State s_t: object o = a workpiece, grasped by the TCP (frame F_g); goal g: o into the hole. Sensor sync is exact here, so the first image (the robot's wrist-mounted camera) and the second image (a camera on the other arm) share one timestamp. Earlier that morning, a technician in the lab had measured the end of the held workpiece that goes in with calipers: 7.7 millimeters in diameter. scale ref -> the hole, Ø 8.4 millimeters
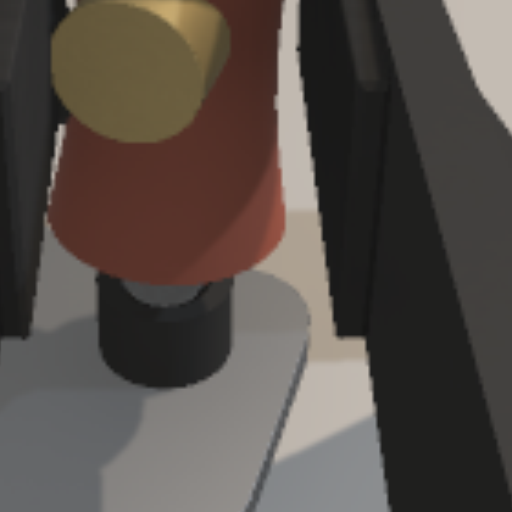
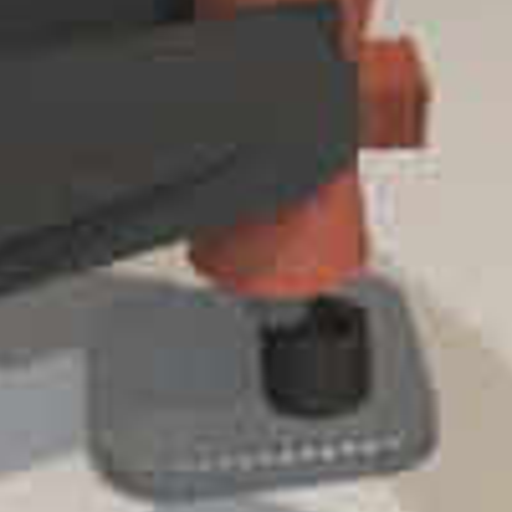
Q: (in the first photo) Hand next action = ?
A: Swing the workpiece's tail end 3° left and 4° towards the camera, pivoting on its lower end. Move the workpiece 0.43 cm away from the camera. Then slide it straight in.
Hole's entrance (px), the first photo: (164, 276)
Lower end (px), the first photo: (162, 284)
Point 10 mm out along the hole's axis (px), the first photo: (163, 196)
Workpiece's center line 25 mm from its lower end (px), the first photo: (175, 52)
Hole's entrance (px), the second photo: (313, 323)
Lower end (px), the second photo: (277, 311)
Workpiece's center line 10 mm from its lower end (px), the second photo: (279, 237)
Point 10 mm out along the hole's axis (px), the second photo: (309, 250)
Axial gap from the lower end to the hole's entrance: 0.29 cm
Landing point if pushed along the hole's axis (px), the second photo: (279, 332)
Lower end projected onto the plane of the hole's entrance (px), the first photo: (163, 306)
